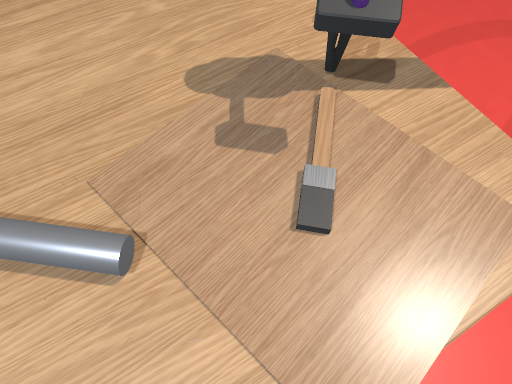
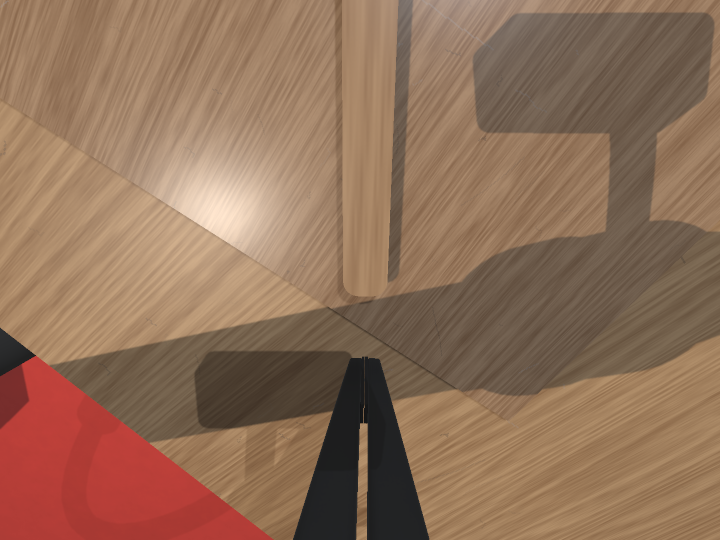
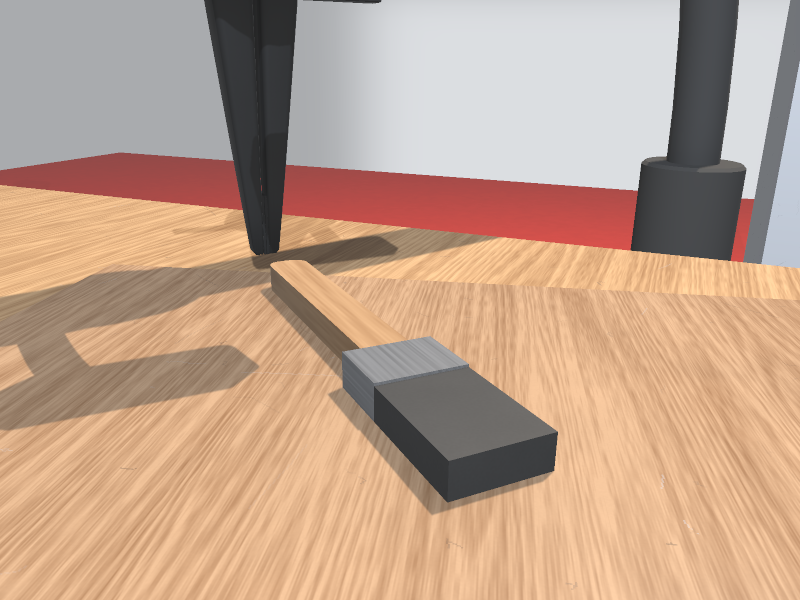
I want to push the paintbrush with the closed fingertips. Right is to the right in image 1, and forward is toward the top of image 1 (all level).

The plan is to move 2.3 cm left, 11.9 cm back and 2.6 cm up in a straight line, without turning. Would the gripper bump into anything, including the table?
No.
